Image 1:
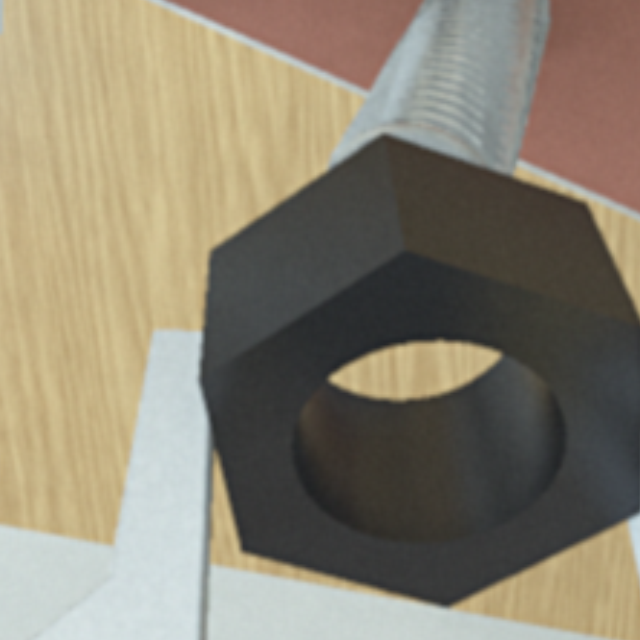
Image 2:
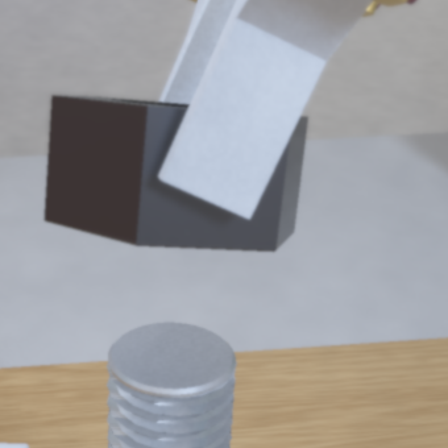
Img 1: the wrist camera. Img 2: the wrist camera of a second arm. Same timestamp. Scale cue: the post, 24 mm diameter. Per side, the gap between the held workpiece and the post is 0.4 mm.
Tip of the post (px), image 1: [407, 211]
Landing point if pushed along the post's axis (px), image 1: [437, 216]
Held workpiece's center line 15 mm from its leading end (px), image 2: [181, 139]
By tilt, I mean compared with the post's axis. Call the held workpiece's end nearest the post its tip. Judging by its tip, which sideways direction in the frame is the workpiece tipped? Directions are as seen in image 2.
Left
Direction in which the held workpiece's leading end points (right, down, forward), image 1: [0.02, -0.51, 0.86]
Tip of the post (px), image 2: [171, 353]
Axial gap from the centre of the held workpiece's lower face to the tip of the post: 23.1 mm
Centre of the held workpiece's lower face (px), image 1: [404, 311]
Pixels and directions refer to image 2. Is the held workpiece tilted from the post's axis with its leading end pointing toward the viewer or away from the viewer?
Toward
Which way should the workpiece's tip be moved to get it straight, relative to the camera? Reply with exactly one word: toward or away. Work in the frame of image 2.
away
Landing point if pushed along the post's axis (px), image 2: [169, 342]
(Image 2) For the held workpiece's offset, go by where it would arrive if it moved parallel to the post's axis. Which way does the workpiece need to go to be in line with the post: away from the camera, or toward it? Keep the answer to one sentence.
It needs to go toward the camera.
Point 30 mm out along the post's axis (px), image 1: [356, 339]
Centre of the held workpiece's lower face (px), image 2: [173, 228]
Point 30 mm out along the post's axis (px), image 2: [177, 199]
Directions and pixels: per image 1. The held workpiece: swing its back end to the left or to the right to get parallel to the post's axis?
Left
